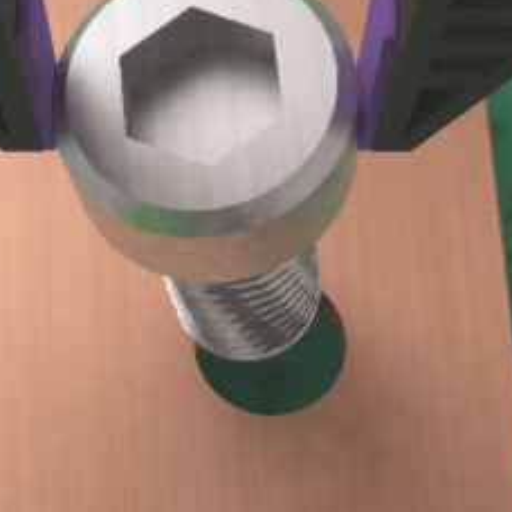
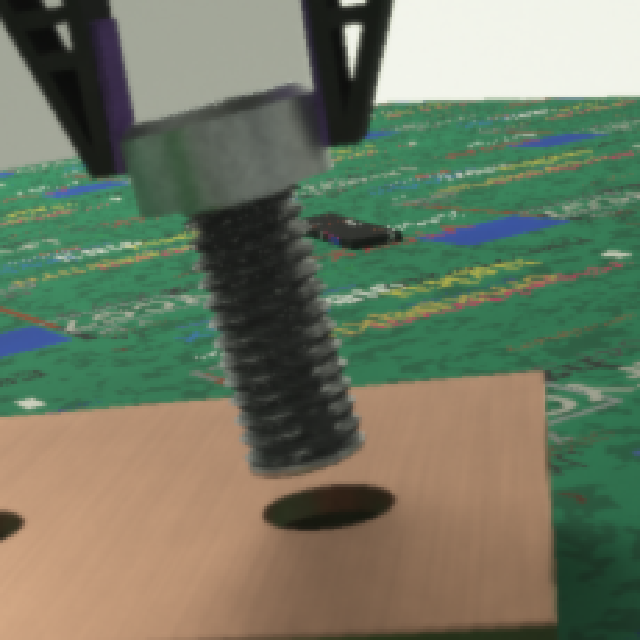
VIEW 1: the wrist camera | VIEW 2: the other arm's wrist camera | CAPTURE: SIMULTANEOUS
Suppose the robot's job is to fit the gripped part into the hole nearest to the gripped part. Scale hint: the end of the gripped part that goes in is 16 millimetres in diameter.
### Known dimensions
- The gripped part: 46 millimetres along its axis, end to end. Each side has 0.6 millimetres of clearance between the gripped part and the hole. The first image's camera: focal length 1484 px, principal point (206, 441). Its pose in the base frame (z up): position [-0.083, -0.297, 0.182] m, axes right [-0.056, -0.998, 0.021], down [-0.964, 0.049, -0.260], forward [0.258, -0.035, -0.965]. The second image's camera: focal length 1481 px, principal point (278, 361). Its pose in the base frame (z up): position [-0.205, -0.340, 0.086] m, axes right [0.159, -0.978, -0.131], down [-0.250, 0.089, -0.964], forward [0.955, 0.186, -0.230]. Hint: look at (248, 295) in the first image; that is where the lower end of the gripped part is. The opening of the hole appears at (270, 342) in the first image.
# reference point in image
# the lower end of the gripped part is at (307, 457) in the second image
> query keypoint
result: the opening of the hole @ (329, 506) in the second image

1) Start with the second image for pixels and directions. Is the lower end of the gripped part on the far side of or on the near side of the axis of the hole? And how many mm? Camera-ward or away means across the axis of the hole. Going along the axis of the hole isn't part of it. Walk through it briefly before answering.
The second image: bottom at (307, 457), hole at (329, 506)
The first image: bottom at (248, 295), hole at (270, 342)
Let g be the gap along the axis, d the offset away from the second image's camera, and s the offset to the right in the second image
s ≈ -1.9 mm
In the second image it looks 6.5 mm out along the axis: 0.94 g + 0.33 d = 6.5
In the first image it looks 4.5 mm out along the axis: 0.33 g + 0.86 d + 0.39 s = 4.5
Solving: g = 5.5 mm, d = 4.0 mm
Final answer: 4.0 mm to the far side
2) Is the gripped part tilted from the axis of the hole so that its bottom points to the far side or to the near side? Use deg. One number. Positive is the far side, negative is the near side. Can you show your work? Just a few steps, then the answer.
If it were straight, the gripped part would be seen about 73° from end-on
It's seen about 75° from end-on
Its back end leans 75 - 73 = 2° to the far side, so its bottom points to the near side
Final answer: -2
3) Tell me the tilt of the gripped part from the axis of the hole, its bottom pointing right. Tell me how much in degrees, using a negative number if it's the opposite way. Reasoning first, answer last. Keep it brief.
Bottom at (307, 457)
30 mm back along its center line: (247, 232)
If it were straight, that would be at (277, 227)
The difference has a component of 30.0 px left
At about 8.06 px/mm, that's 30.0 / 8.06 = 3.7 mm
Its back end leans asin(3.7 / 30) = 7° that way, so its bottom points right
Final answer: 7
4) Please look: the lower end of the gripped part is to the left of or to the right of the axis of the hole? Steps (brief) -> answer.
Bottom at (307, 457), hole at (329, 506)
Gap along the axis ≈ 5.5 mm
Pushed straight in, it lands at (313, 498)
Its miss has a component of 14.5 px left
Scale that way ≈ 7.82 px/mm
Offset = 14.5 / 7.82 = 1.9 mm
Final answer: Left
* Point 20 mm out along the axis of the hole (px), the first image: (282, 277)
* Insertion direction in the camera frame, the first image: [-0.02, 0.26, 0.97]
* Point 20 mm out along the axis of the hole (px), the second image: (309, 353)
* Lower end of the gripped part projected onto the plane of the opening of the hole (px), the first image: (245, 313)
